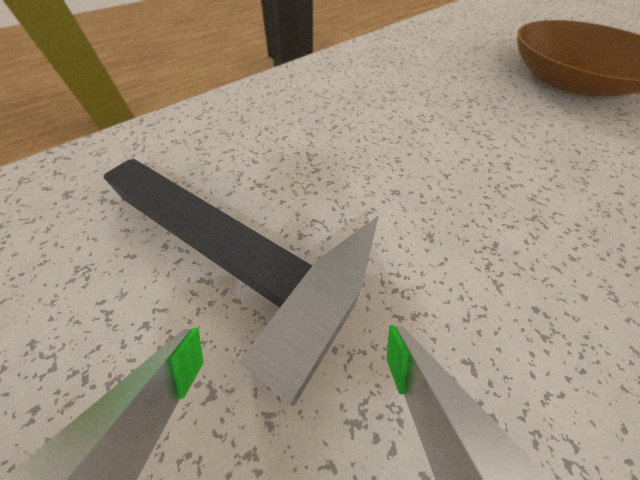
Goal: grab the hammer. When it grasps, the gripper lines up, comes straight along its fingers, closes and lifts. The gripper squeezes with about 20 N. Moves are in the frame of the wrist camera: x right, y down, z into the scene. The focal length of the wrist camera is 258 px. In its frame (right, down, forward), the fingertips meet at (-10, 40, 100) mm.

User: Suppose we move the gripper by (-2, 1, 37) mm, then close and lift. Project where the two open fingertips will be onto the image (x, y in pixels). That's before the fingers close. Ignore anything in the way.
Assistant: (229, 319) and (365, 317)

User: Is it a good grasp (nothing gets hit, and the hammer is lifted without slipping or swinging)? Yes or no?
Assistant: Yes

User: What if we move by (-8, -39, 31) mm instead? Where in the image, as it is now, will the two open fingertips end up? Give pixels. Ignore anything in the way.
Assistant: (213, 242) and (355, 241)

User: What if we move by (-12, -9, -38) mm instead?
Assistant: (78, 369) and (377, 364)

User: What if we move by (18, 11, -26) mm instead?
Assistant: (224, 423) and (474, 417)

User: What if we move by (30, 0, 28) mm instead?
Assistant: (288, 321) and (433, 320)
